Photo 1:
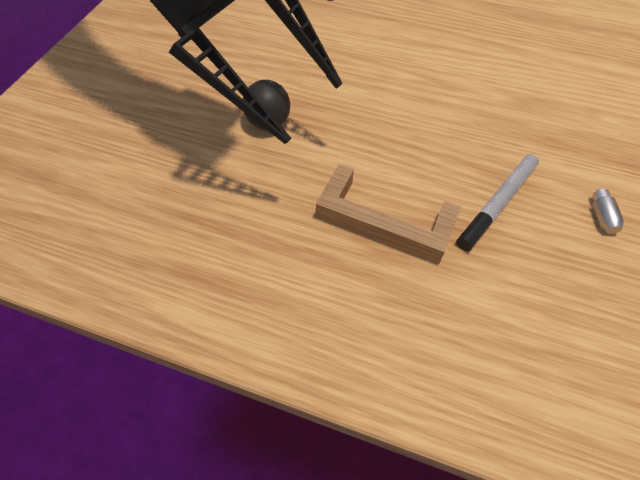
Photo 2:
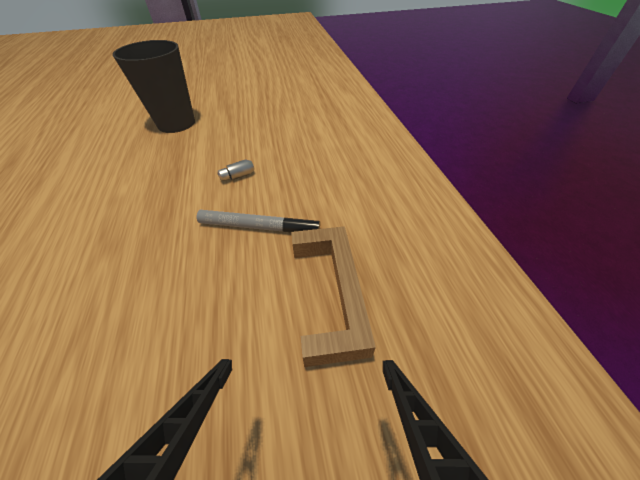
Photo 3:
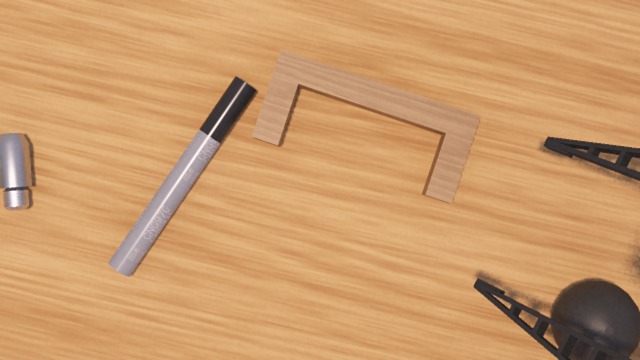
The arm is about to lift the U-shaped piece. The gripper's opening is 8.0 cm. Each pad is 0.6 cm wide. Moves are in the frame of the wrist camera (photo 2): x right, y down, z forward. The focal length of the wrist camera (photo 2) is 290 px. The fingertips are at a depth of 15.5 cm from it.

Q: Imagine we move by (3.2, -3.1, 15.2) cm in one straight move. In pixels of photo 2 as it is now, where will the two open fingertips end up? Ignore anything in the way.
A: (305, 273) and (381, 273)

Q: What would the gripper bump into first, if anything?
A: The table

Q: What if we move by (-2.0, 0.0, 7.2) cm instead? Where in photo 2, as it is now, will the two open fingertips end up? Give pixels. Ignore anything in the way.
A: (235, 325) and (337, 325)

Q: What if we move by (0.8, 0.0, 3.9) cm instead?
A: (261, 339) and (381, 339)

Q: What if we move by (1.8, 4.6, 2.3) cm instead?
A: (272, 423) and (403, 424)
